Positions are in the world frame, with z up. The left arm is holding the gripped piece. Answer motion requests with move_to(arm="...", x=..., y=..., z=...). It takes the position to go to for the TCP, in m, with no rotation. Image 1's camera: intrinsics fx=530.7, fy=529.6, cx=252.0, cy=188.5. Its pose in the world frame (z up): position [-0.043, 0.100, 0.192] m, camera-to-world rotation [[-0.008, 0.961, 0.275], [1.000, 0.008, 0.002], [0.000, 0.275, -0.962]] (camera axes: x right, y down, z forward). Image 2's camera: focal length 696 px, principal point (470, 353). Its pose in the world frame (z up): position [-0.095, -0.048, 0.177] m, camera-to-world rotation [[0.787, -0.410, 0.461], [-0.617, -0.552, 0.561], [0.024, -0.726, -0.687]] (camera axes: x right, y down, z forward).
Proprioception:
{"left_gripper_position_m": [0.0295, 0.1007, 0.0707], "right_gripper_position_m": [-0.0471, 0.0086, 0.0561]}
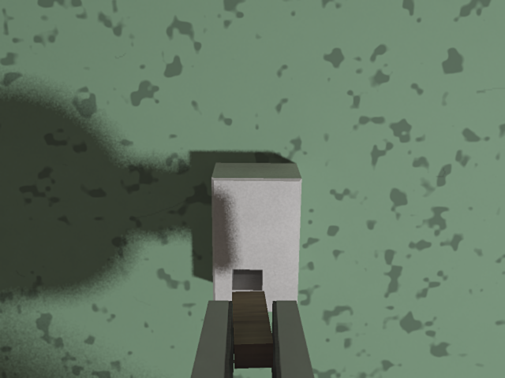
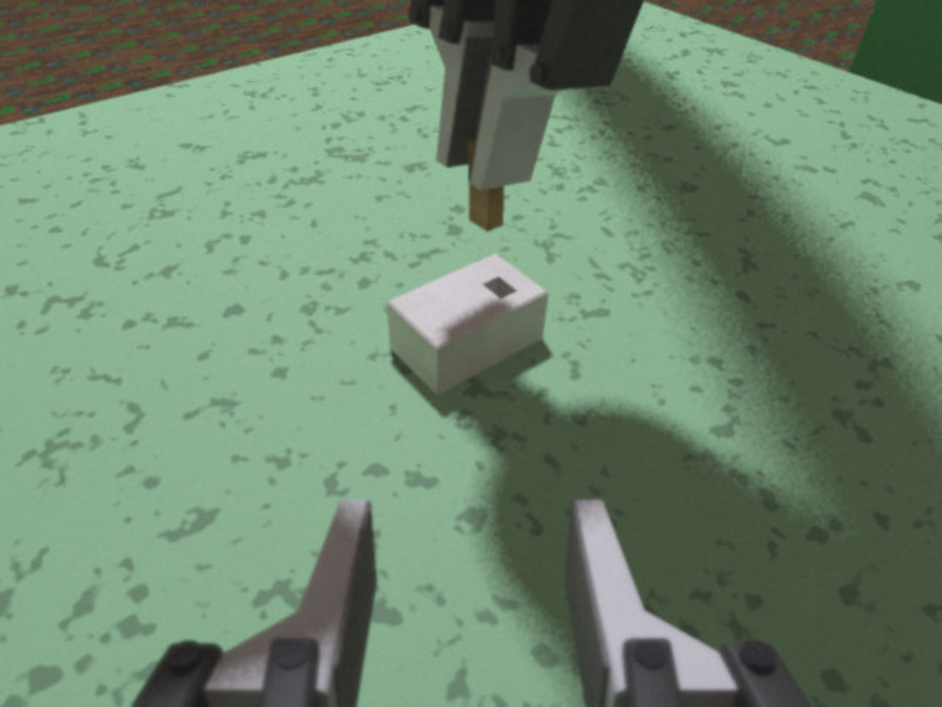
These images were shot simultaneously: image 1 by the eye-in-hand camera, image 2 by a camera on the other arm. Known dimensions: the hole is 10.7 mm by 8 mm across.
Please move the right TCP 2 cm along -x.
move_to(arm="right", x=-0.0671, y=0.0086, z=0.0561)
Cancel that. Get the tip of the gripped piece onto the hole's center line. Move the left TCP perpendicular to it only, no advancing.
move_to(arm="left", x=0.0368, y=0.1002, z=0.0707)
